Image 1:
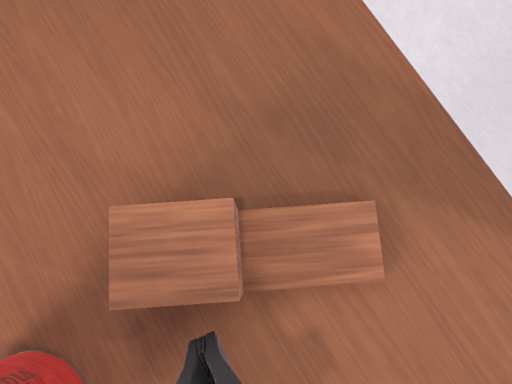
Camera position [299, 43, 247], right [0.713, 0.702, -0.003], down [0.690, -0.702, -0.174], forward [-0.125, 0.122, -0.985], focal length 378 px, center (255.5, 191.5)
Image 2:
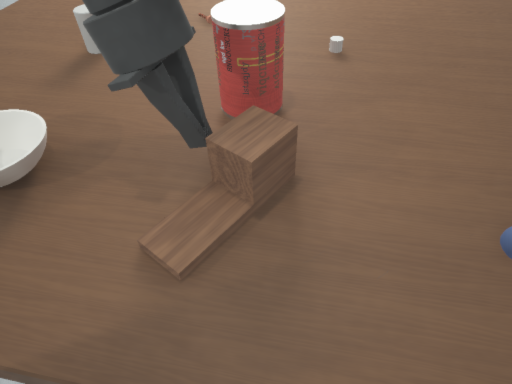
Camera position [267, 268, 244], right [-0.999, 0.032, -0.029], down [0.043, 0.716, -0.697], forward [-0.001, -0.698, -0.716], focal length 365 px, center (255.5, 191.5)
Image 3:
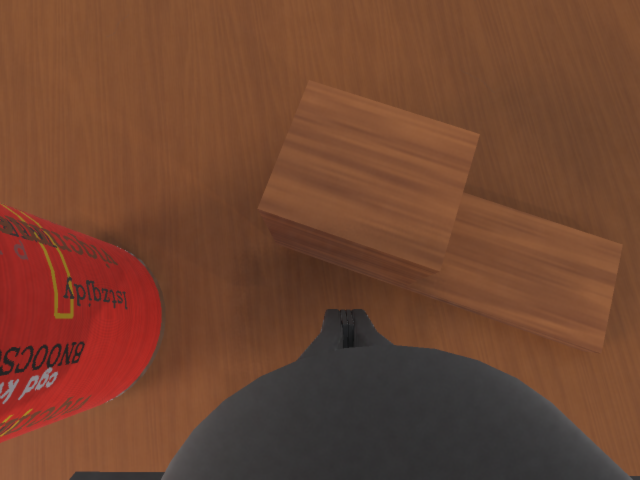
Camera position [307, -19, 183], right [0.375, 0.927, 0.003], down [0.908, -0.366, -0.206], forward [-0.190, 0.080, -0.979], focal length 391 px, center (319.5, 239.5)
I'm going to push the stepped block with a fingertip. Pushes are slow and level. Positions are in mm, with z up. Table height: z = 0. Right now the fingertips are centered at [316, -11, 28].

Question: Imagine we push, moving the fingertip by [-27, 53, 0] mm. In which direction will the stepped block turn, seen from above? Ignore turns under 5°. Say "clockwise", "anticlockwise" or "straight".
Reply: anticlockwise

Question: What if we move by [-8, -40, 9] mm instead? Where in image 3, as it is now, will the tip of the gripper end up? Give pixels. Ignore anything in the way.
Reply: [234, 361]
